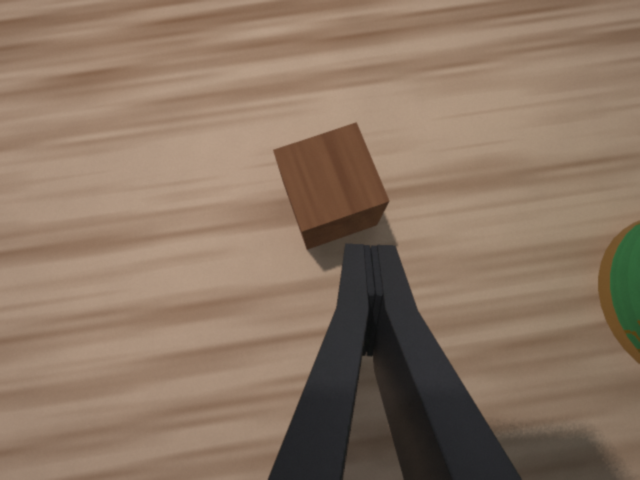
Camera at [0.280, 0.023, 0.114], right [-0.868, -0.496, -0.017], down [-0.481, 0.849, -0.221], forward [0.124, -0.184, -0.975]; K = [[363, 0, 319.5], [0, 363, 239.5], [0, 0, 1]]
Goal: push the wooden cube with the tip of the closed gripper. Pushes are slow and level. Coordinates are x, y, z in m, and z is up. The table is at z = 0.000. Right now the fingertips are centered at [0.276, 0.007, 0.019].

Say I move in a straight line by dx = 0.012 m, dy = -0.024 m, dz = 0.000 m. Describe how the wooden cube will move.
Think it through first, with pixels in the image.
The push goes from [366, 277] to [369, 179].
In the image, it goes mostly up.
The center of mass is at [329, 191]. Projected to the push's height, it's at [329, 182].
The push's line passes right of the center of mass.
Pushing up, right of the center of mass, turns it counterclockwise.
Answer: It slides, and turns counterclockwise by about 35° (seen from above).
